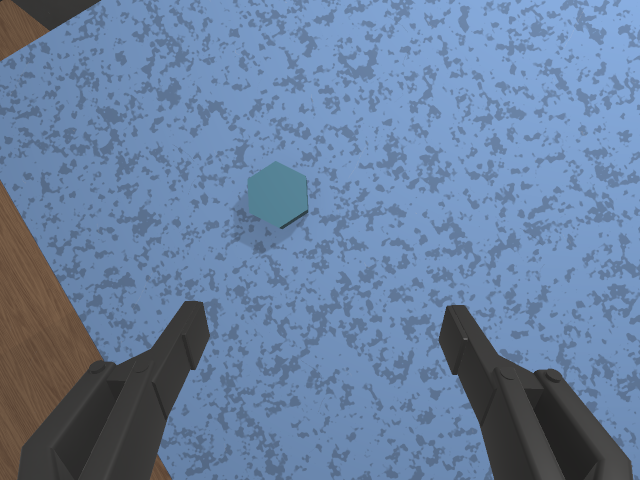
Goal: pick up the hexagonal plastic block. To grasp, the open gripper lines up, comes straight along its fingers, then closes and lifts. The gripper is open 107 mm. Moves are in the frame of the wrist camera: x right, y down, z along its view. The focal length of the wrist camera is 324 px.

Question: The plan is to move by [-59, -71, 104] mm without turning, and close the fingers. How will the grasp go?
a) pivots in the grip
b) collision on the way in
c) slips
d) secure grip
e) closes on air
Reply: d

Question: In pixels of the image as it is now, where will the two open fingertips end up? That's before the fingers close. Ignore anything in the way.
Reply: [178, 195] and [315, 197]

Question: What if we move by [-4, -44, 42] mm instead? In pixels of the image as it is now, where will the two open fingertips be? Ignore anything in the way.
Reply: [225, 226] and [408, 228]

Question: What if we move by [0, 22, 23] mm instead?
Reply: [221, 349] and [425, 353]

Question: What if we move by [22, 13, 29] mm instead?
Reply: [265, 329] and [462, 333]

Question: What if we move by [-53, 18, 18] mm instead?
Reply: [116, 345] and [324, 349]

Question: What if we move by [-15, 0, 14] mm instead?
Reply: [186, 312] and [400, 315]

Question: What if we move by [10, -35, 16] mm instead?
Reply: [238, 242] and [450, 245]

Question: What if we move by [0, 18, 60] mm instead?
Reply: [239, 323] and [406, 326]

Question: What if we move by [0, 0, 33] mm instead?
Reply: [227, 304] and [419, 307]
